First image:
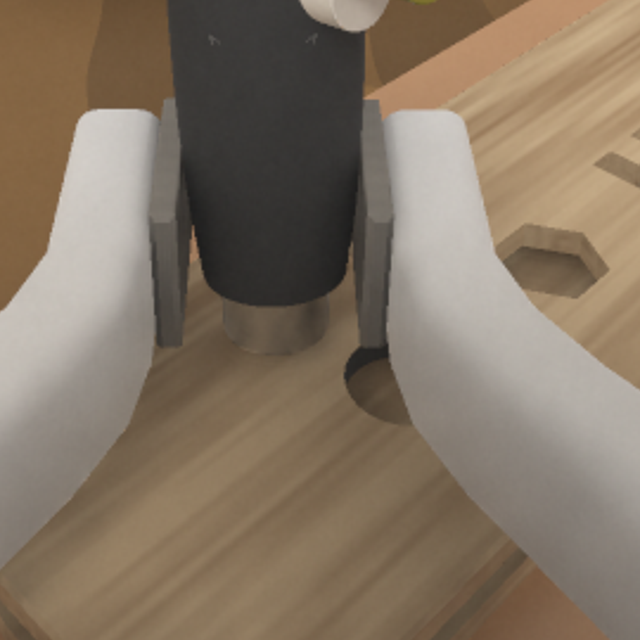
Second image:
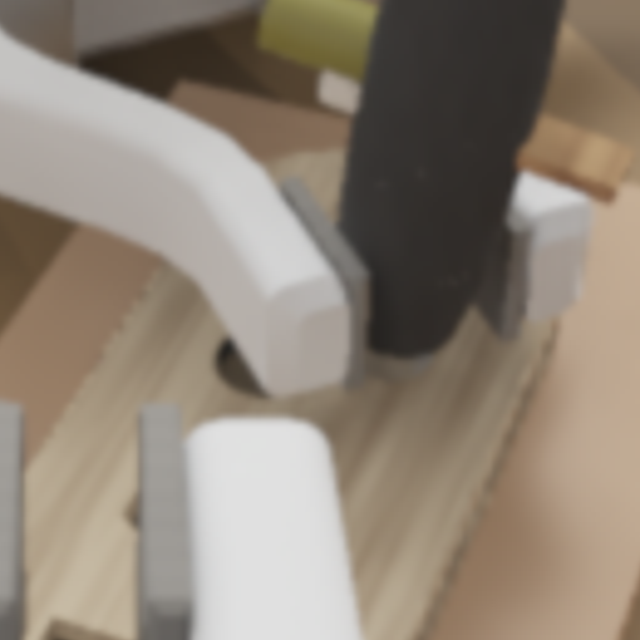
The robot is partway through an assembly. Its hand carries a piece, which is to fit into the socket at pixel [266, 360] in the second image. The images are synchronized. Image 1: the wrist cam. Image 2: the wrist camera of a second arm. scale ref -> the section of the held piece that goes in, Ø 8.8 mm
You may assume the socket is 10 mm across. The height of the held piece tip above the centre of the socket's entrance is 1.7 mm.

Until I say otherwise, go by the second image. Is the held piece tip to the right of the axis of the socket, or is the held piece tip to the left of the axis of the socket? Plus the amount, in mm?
right, 11.2 mm
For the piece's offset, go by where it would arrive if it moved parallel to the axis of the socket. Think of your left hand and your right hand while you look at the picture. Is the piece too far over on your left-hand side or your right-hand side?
It's too far over on the right-hand side.
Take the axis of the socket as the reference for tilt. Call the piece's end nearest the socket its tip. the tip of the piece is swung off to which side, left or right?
left
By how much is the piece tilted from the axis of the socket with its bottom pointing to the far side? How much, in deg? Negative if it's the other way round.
9
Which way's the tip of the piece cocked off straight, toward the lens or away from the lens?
Away
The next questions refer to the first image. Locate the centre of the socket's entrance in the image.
(405, 377)
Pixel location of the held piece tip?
(276, 325)
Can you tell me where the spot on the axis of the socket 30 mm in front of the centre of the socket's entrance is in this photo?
(432, 62)
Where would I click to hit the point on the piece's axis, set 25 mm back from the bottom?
(267, 43)
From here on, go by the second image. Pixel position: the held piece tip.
(387, 345)
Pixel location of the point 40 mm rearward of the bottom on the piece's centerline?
(465, 31)
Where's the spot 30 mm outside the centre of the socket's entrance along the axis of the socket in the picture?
(268, 102)
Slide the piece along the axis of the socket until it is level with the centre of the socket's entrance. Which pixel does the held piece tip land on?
(386, 358)
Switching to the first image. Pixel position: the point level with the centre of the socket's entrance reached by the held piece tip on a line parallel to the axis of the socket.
(276, 340)
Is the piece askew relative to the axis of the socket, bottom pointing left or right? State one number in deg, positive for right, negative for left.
3
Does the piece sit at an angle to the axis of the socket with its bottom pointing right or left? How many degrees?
right, 3 degrees
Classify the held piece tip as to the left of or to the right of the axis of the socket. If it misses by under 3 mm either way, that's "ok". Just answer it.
left
